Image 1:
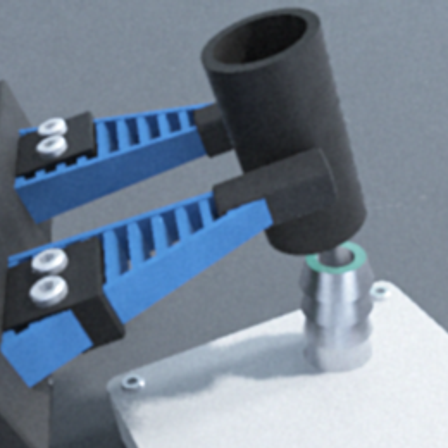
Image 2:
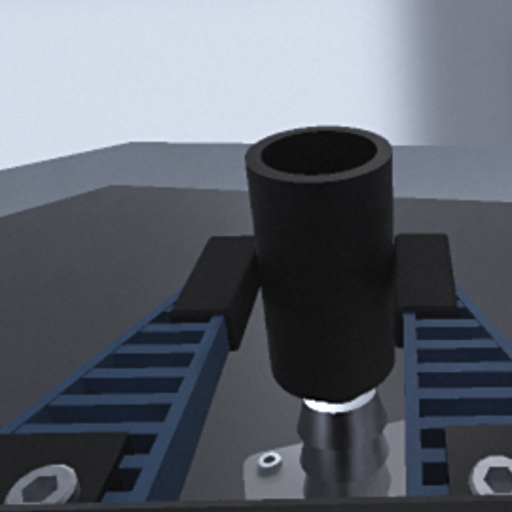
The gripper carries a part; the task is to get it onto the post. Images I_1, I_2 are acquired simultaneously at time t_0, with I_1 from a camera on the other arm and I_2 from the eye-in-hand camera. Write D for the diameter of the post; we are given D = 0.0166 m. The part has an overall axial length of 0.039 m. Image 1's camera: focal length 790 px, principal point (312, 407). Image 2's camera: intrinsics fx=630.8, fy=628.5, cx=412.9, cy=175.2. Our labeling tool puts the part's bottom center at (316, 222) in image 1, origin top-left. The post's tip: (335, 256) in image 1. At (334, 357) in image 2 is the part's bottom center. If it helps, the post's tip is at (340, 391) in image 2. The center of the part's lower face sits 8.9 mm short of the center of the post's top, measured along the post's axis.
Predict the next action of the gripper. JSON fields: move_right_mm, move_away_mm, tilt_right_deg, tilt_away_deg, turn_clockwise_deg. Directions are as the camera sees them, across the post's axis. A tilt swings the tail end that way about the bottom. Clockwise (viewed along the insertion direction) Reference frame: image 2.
{"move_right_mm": 0.6, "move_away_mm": 3.9, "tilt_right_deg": -1, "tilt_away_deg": 13, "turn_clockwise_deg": 0}
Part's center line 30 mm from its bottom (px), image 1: (274, 86)
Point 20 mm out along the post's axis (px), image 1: (333, 169)
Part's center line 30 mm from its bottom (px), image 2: (323, 203)
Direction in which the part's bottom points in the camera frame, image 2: [0.00, 0.91, 0.42]
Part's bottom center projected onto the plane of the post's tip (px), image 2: (337, 404)
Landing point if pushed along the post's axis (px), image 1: (318, 259)
